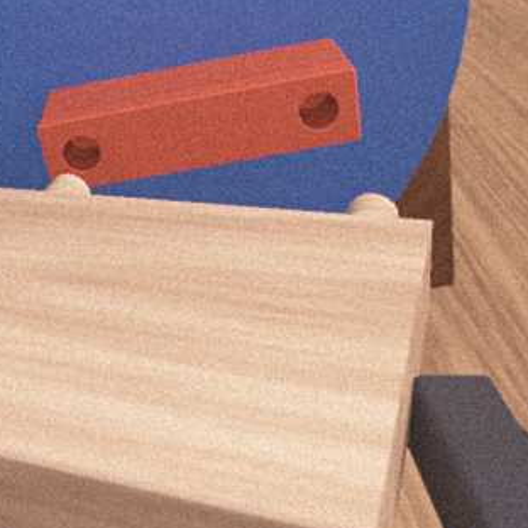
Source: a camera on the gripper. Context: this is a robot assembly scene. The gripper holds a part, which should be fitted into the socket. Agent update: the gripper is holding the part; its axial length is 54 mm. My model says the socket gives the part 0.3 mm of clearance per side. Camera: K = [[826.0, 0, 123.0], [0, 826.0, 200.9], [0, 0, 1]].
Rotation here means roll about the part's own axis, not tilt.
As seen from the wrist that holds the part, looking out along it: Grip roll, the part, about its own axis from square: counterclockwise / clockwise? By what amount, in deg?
9° counterclockwise
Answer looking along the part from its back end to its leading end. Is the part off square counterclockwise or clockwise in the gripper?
Counterclockwise
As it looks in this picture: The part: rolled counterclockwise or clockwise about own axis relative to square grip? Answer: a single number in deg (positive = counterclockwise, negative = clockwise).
9
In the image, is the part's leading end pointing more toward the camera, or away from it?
Away
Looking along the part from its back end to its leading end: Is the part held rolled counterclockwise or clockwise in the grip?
Counterclockwise
